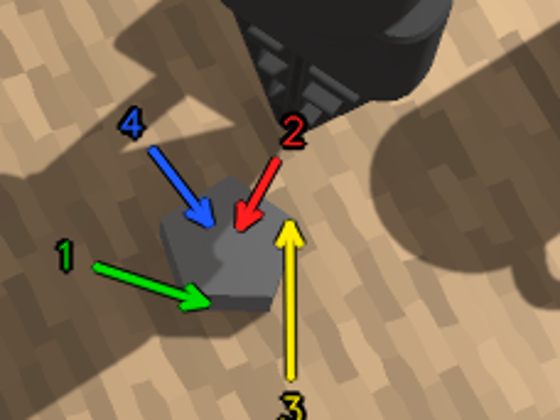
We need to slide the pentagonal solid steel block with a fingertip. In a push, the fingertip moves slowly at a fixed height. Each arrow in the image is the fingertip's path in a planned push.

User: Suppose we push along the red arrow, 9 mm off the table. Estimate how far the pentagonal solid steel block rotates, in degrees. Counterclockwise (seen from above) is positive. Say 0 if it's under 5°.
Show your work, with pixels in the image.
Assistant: The push goes from [275, 161] to [240, 226].
In the image, it goes mostly down.
The center of mass is at [228, 248].
The push's line passes through the center of mass.
Pushing down, through the center of mass, slides it with almost no turn.
Answer: 0
